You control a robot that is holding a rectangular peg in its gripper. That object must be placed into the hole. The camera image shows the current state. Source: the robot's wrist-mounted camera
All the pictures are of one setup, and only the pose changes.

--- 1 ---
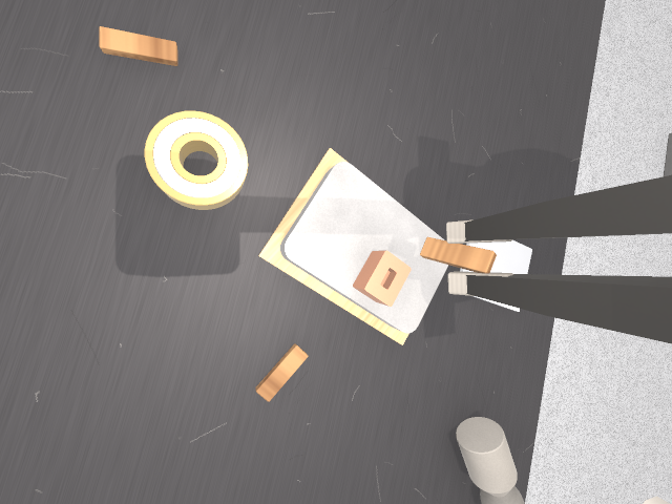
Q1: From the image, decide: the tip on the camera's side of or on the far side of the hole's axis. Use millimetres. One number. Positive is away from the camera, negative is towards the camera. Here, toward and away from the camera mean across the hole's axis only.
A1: +8.7
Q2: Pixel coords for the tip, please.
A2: [424, 247]

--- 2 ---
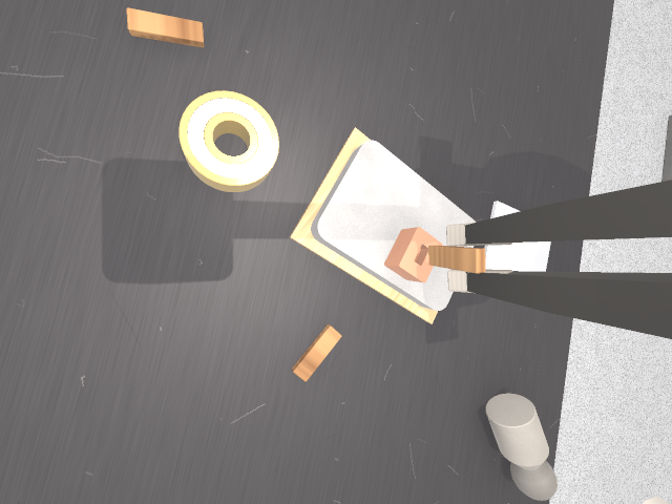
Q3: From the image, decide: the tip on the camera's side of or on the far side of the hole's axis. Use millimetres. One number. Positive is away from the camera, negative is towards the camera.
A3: 0.0
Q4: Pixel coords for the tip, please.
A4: [431, 254]

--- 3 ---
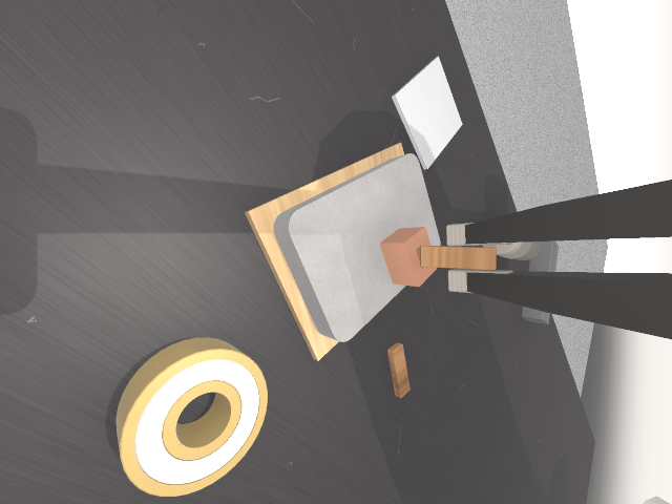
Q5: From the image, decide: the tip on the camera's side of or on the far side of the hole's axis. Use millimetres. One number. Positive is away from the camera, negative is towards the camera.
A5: -2.9
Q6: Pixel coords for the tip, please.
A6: [420, 255]

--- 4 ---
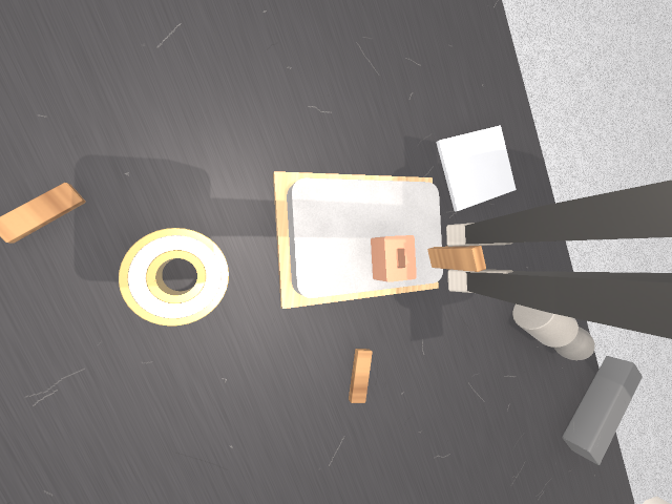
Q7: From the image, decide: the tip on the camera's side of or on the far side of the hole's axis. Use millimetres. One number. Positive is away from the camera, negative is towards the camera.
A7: +7.8
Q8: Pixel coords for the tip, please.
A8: [432, 257]

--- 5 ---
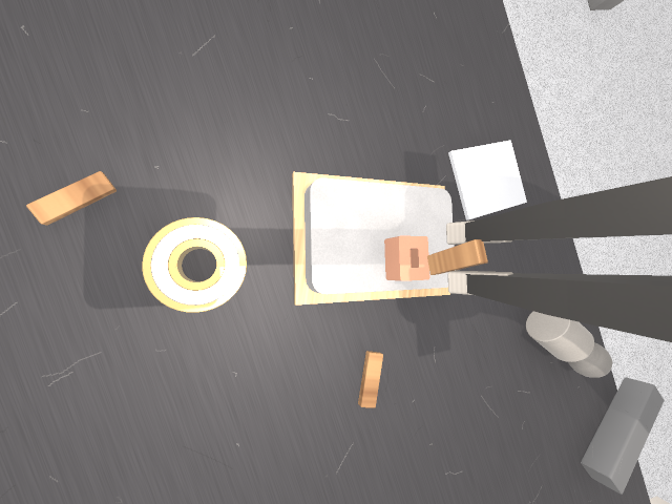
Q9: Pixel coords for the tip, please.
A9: [431, 265]

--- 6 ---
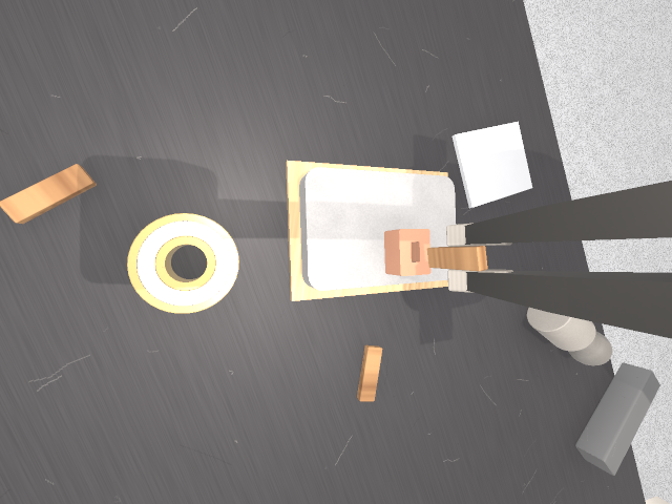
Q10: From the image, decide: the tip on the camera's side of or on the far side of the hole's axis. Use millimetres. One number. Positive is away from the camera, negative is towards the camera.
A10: +3.3
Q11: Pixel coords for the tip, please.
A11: [431, 257]
